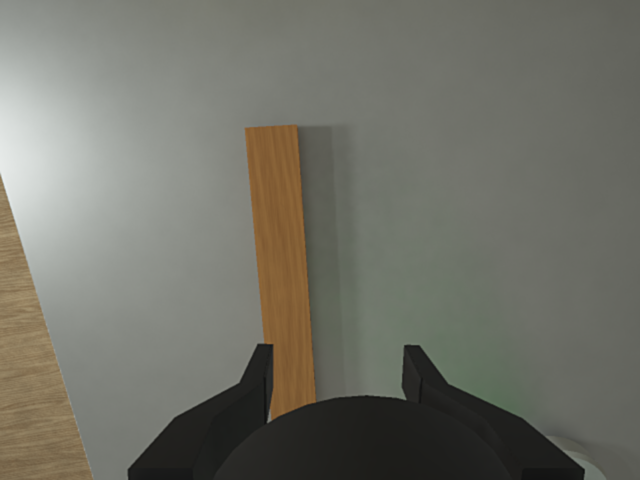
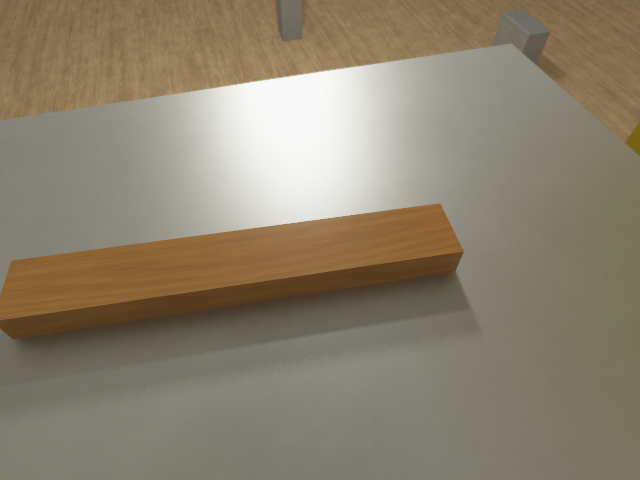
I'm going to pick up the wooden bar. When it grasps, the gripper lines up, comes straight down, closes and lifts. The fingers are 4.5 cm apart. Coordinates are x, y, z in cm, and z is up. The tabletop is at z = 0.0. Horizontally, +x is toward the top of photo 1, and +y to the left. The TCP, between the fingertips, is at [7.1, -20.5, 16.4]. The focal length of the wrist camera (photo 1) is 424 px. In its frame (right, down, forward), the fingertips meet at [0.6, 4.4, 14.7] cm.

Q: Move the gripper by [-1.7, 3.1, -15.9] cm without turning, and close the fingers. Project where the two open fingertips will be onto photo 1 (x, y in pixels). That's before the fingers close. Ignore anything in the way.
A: [250, 282] and [312, 282]

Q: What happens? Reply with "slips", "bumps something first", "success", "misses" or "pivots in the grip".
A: success

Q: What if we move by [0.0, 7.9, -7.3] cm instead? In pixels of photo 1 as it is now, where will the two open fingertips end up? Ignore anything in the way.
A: [132, 298] and [221, 299]

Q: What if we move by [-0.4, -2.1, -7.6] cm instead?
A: [325, 302] and [410, 303]
